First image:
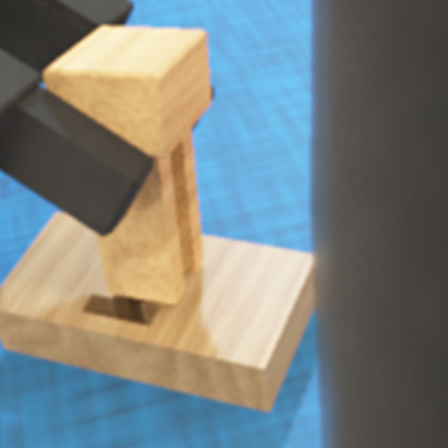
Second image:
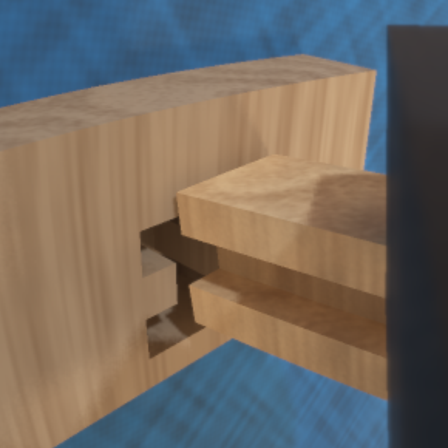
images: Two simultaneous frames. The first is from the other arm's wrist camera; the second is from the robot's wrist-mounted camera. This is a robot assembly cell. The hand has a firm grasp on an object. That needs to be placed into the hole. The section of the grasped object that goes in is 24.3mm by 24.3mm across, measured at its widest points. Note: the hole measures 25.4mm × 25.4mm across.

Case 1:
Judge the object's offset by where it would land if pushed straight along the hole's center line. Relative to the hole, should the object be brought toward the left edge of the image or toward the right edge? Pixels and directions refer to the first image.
It should be brought toward the left edge.
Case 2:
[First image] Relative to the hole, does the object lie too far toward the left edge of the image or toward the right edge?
It lies too far toward the right edge.
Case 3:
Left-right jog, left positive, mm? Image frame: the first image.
9.1 mm
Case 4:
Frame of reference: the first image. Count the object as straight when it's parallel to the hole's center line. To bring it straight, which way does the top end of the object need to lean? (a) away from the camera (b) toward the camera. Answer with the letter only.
b
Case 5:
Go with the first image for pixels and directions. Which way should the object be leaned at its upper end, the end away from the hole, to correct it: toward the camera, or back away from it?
Toward the camera
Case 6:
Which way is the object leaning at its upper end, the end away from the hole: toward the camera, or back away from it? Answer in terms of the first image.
Back away from it
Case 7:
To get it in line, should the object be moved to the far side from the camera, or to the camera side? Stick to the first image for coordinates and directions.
To the camera side, 1.2 mm.
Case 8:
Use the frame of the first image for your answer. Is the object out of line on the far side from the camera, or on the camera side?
On the far side from the camera, 1.2 mm.
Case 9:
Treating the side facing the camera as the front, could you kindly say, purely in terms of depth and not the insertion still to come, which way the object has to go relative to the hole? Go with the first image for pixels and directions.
Toward the front
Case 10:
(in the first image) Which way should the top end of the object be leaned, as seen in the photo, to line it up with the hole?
Left
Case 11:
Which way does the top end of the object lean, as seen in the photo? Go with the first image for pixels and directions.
Right
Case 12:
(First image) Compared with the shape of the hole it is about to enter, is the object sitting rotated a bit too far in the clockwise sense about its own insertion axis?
No
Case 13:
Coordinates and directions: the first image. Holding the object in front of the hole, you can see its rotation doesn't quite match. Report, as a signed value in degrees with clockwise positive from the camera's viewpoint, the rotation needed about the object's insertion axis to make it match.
+3 degrees
